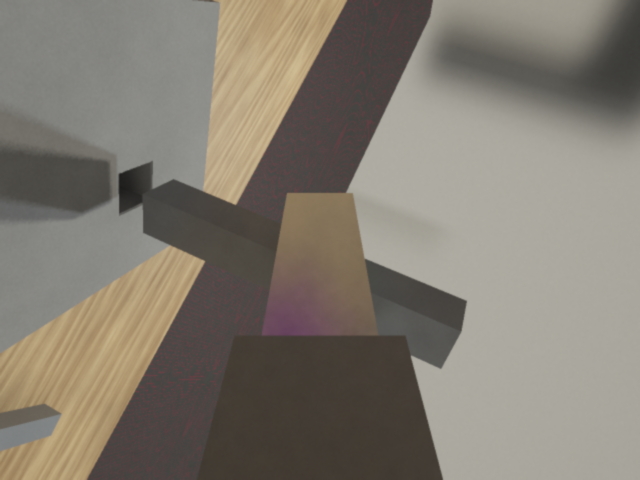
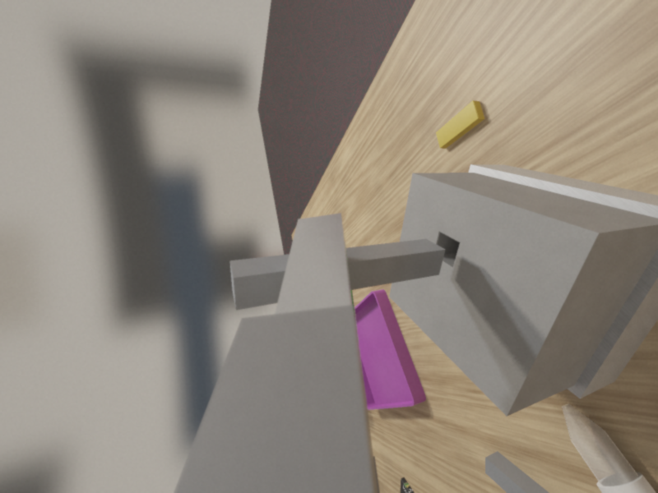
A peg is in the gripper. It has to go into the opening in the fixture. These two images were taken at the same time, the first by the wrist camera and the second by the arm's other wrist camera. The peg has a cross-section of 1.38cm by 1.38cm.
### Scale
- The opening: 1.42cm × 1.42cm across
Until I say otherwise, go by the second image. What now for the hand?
Shift the peg 3 mm up in the image and 4 mm away from the camera. Then guide it straight in.
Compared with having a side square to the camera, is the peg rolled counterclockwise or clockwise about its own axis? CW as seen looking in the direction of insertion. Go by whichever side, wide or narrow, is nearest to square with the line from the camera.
Clockwise
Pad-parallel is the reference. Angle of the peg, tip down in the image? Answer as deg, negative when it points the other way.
13
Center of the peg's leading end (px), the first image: (158,205)
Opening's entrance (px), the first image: (136,187)
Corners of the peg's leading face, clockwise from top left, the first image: (142,193), (173,179), (172,215), (142,232)
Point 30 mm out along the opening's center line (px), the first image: (213,220)
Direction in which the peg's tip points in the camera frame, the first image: [-0.90, -0.37, 0.22]
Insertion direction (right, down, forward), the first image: [-0.90, -0.37, 0.22]
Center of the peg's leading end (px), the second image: (432,256)
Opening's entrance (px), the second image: (445,249)
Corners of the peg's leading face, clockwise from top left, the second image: (426,238), (445,249), (439,274), (421,262)
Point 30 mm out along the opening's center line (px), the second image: (398,256)
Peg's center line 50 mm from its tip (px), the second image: (342,269)
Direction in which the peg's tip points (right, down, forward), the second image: [0.92, -0.10, 0.37]
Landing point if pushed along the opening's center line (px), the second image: (451,253)
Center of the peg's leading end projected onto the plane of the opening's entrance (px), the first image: (126,191)
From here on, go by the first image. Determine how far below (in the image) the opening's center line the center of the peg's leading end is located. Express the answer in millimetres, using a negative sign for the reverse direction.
2
